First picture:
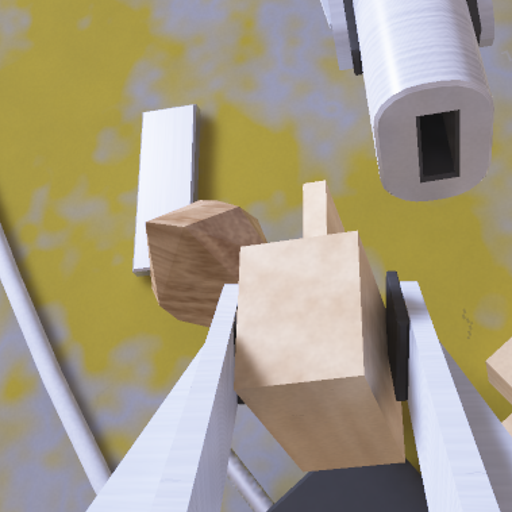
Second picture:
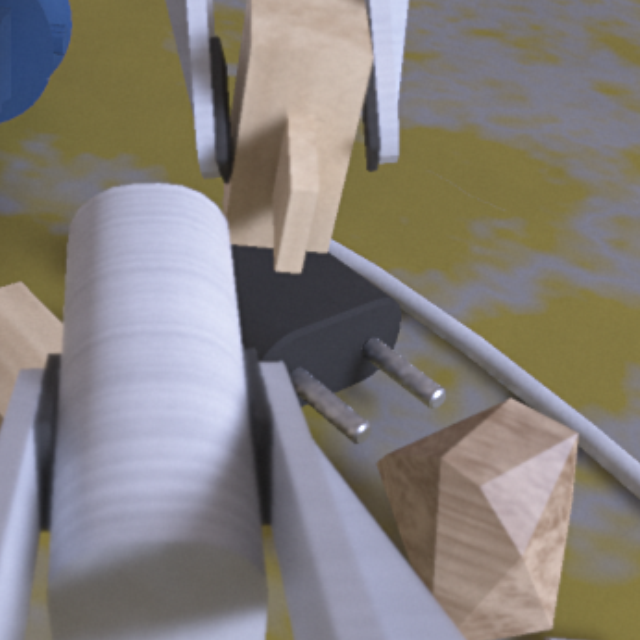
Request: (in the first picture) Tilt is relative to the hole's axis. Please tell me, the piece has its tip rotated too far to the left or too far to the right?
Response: Too far to the right.
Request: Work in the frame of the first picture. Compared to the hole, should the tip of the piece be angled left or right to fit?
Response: Left.
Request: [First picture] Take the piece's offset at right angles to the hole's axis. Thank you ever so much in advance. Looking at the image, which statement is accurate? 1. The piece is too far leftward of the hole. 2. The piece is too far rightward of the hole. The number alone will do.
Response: 1
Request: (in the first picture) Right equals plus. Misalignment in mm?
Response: -20.7 mm
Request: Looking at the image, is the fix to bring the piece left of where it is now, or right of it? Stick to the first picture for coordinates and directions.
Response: The fix is to bring it right.
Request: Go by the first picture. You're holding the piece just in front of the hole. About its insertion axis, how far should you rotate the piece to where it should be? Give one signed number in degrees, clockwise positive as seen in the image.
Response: +5.0°
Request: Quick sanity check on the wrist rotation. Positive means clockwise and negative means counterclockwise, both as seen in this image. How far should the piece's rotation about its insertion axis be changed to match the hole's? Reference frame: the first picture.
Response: 5.0°
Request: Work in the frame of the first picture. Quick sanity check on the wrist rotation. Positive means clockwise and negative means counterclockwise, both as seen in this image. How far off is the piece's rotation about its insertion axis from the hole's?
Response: -5.0°
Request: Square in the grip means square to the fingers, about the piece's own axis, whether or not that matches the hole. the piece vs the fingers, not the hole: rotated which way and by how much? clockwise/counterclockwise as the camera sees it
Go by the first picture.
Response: counterclockwise, 12.8°
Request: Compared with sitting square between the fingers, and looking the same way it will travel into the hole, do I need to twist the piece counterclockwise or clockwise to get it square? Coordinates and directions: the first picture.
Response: clockwise
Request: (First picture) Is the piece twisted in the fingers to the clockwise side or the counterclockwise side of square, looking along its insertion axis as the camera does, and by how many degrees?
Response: the counterclockwise side, 12.8 degrees
